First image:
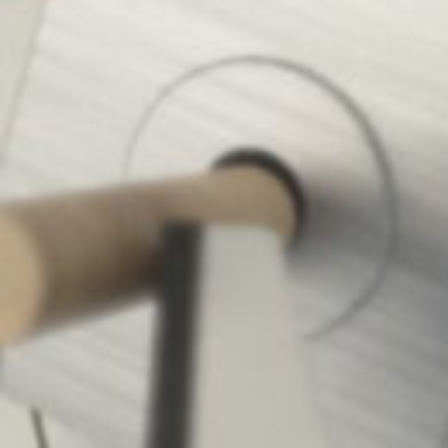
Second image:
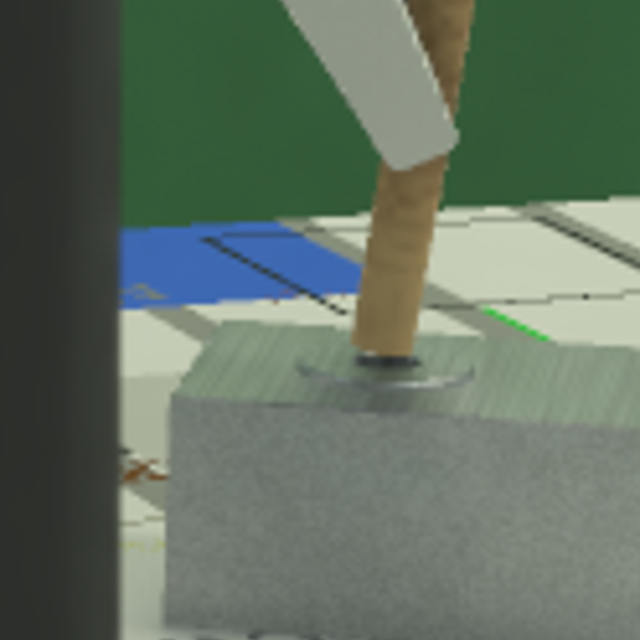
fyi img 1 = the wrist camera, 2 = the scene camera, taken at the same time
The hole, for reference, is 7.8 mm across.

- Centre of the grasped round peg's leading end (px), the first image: (243, 219)
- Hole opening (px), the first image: (251, 205)
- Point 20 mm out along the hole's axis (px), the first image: (122, 257)
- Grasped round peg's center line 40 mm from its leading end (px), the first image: (12, 271)
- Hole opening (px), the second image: (386, 360)
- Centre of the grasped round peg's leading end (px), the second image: (381, 345)
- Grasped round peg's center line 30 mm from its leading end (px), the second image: (425, 93)
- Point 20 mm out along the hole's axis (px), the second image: (393, 188)
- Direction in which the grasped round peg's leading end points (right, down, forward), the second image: [-0.17, 0.89, 0.42]
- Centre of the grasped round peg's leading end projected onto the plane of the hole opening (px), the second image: (380, 361)
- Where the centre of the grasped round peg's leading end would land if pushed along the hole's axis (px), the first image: (254, 215)
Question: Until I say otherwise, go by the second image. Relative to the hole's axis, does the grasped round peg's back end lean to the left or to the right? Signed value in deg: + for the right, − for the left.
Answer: 7.3
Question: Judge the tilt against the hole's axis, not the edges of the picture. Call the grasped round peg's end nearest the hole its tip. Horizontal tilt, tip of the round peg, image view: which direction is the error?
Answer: Left
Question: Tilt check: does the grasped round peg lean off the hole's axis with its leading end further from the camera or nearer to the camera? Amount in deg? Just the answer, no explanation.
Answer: Further, 4.6°
